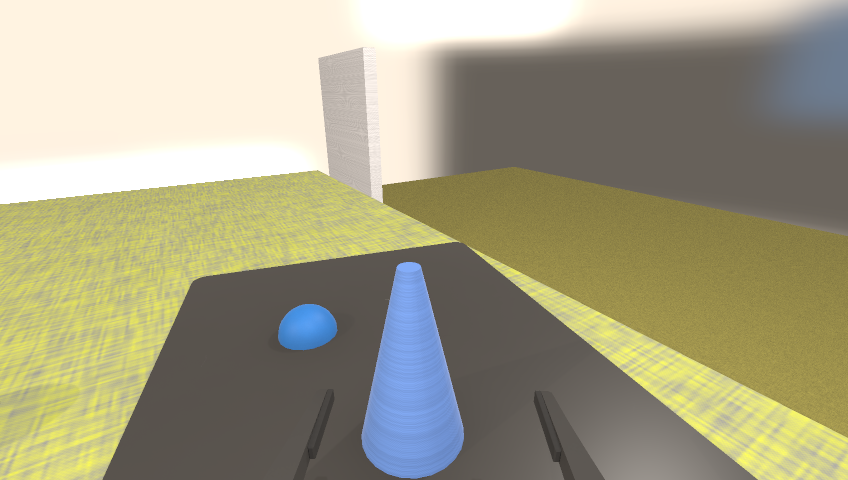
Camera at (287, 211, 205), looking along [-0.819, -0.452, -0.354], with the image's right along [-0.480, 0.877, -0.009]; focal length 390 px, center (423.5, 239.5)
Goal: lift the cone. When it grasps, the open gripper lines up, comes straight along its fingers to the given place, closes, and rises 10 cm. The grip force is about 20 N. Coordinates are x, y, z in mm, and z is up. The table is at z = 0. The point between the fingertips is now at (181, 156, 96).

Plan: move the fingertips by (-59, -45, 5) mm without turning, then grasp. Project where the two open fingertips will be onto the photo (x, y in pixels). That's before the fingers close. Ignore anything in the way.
(342, 291) and (480, 291)

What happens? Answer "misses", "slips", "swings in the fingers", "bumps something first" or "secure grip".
secure grip
